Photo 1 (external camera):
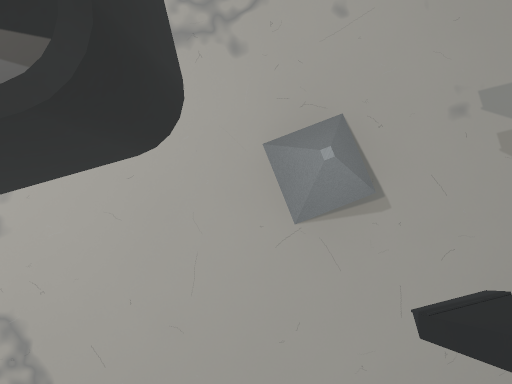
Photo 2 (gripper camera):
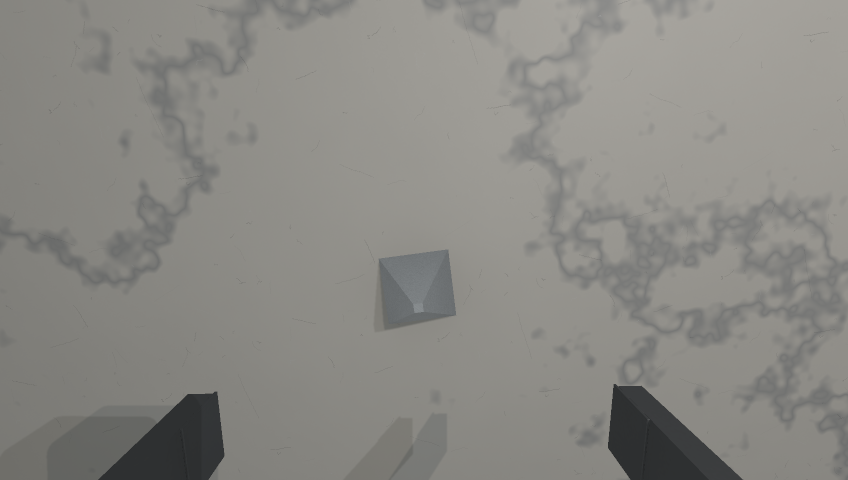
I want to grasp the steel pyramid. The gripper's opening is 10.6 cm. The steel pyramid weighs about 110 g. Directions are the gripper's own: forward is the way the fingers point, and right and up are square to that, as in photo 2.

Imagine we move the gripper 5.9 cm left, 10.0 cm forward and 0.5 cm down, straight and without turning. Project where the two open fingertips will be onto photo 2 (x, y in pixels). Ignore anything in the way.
(210, 309) and (405, 306)

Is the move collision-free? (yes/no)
no

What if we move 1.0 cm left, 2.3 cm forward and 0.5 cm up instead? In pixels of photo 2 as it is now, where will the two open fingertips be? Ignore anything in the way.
(225, 363) and (544, 358)

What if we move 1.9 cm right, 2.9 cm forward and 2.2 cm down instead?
(322, 423) and (614, 417)

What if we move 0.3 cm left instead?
(211, 424) and (601, 416)

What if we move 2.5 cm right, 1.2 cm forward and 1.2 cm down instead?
(327, 430) and (665, 423)
